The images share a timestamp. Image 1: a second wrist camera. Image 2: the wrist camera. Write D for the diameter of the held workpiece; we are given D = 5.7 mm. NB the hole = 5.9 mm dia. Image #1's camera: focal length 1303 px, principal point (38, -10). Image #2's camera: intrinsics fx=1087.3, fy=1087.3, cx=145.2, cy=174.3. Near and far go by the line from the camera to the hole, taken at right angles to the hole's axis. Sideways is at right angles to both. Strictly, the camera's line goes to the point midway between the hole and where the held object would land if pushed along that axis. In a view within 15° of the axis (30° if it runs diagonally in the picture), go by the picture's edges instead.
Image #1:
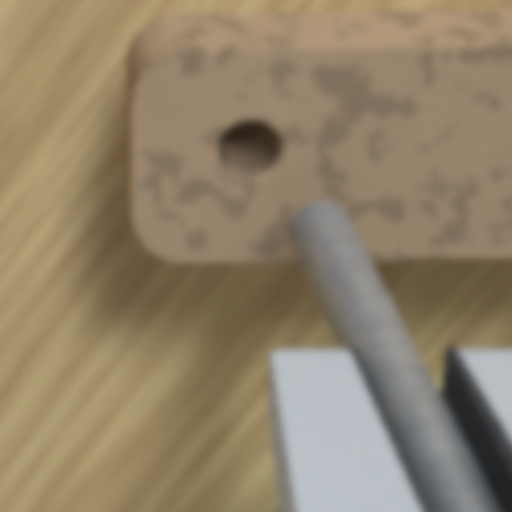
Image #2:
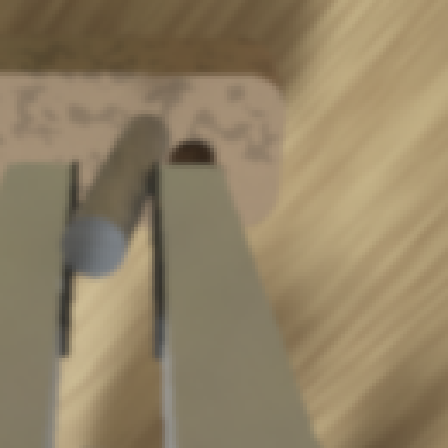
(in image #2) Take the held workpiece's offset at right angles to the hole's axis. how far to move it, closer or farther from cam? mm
farther, 6.2 mm
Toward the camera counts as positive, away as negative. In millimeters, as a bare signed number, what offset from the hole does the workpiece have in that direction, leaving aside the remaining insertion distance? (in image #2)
6.2
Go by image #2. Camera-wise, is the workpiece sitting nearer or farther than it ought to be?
nearer
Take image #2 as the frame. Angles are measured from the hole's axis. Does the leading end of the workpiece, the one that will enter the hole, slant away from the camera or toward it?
away
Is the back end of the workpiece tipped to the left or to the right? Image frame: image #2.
left
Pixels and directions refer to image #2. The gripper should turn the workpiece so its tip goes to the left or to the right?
So the tip goes to the left.
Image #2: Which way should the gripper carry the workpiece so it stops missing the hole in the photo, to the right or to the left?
It should carry it to the right.
